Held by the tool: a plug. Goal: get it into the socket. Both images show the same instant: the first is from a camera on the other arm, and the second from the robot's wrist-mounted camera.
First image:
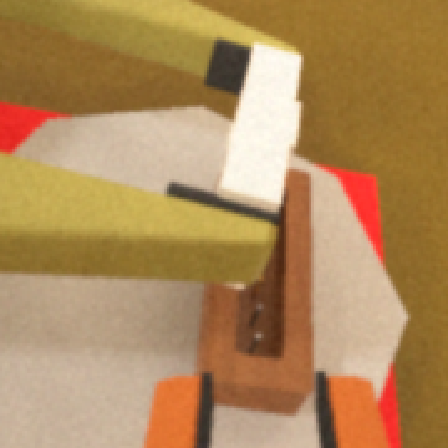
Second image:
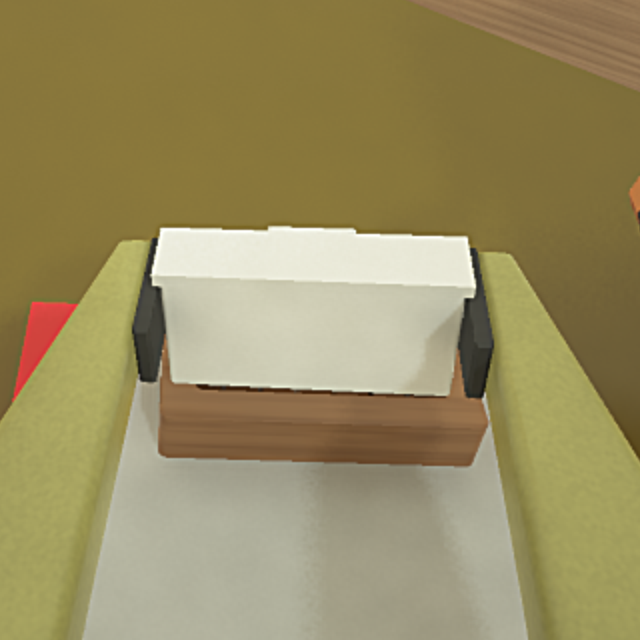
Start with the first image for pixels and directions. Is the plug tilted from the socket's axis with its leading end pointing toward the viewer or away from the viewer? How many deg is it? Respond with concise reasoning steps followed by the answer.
If it were straight, the plug would be seen about 39° from end-on
It's seen about 46° from end-on
Its rear end leans 46 - 39 = 7° away from the viewer, so its leading end points toward the viewer
So: 7° toward
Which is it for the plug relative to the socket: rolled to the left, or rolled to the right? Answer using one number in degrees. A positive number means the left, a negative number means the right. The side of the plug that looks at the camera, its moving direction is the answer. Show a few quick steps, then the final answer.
Across its leading end, its midline runs from (214, 196) to (258, 208)
Matched to the socket, that would run from (213, 198) to (258, 207)
So it's rolled about 7° to the left
So: +7
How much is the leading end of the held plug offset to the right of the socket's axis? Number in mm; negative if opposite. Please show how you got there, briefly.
Leading end at (236, 202), socket at (263, 261)
Gap along the axis ≈ 11.0 mm
Pushed straight in, it lands at (223, 235)
Its miss has a component of 46.7 px to the left
Scale that way ≈ 5.15 px/mm
Offset = 46.7 / 5.15 = 9.1 mm
So: -9.1
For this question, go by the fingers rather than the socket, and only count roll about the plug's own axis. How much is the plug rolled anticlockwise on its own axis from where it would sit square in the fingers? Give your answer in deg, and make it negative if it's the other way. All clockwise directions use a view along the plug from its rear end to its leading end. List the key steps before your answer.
Across its leading end, its midline runs from (214, 196) to (258, 208)
Square in the fingers, that would run from (214, 196) to (258, 208)
So it's rolled about 0°
So: 0
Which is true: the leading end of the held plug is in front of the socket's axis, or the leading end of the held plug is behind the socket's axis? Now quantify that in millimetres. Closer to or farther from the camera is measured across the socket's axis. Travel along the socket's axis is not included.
1.8 mm behind
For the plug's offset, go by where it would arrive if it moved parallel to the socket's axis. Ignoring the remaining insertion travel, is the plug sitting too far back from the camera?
Yes.
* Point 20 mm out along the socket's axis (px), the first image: (292, 200)
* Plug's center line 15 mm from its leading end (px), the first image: (256, 143)
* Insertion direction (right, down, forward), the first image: [-0.24, 0.67, 0.71]
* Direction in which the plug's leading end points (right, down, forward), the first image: [-0.24, 0.75, 0.62]
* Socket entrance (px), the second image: (320, 371)
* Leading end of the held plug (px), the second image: (308, 366)
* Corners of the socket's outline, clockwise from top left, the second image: (196, 344), (436, 354), (448, 398), (196, 389)
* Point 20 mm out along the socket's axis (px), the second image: (340, 281)
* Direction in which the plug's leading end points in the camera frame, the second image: [0.04, 0.80, 0.60]
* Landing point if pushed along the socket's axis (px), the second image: (298, 414)
